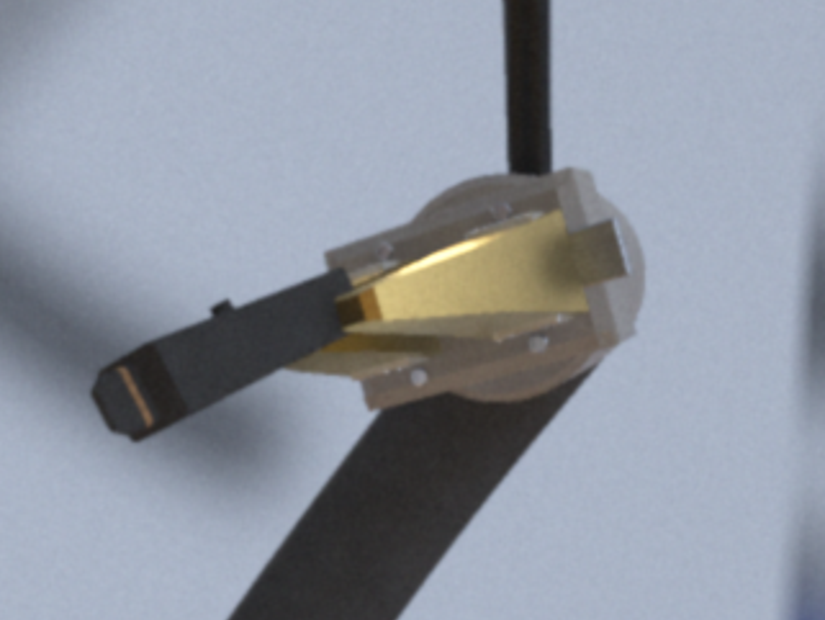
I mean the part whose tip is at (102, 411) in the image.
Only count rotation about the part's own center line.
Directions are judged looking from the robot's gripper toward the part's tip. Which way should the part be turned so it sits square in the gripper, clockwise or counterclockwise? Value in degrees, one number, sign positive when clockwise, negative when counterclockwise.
-10
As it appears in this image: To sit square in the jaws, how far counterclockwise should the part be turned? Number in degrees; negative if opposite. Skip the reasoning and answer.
-10
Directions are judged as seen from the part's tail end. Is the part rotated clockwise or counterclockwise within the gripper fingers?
Clockwise
